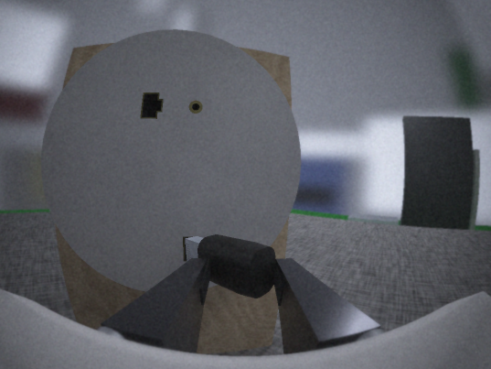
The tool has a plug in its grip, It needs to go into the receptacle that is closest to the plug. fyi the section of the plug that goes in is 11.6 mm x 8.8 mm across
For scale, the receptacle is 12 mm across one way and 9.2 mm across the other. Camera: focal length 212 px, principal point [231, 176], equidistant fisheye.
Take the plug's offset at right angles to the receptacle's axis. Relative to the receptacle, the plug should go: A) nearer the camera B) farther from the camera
B

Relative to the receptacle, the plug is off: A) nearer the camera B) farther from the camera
A

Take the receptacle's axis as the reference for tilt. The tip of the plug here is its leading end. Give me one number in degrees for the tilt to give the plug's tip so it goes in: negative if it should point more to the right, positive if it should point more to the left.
-31.9°

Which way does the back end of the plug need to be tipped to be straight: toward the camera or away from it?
The back end needs to be tipped away from the camera.

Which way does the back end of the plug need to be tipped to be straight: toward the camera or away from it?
The back end needs to be tipped away from the camera.
